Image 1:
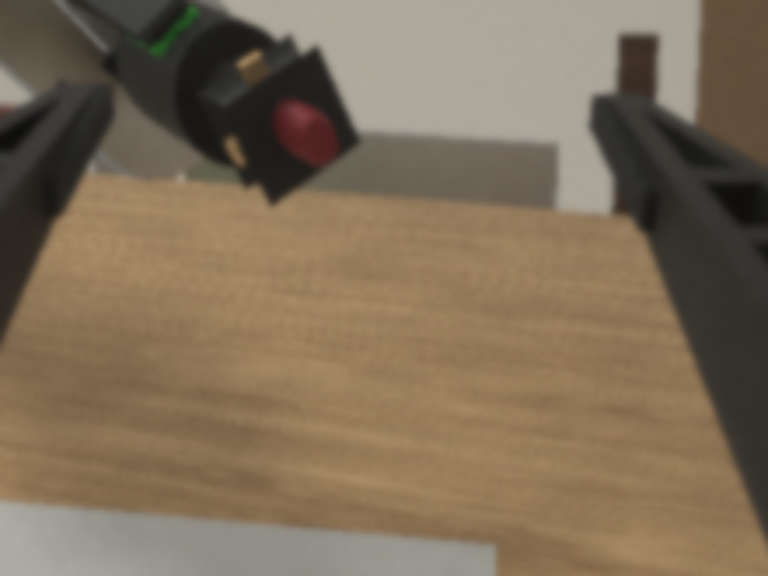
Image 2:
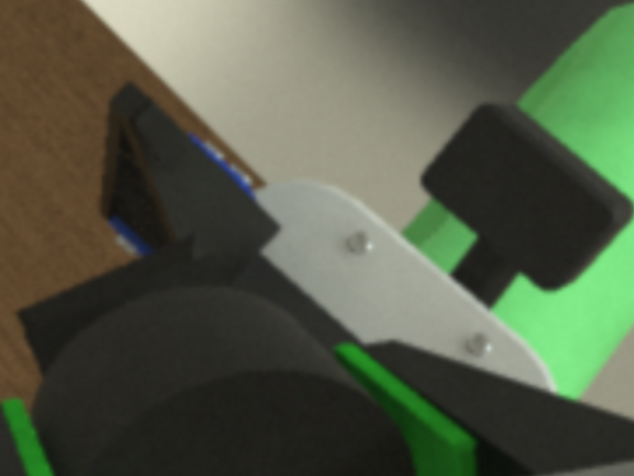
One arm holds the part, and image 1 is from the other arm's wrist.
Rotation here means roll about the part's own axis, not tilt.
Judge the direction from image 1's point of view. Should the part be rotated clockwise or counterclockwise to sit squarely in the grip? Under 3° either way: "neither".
counterclockwise

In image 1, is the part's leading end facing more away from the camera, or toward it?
toward
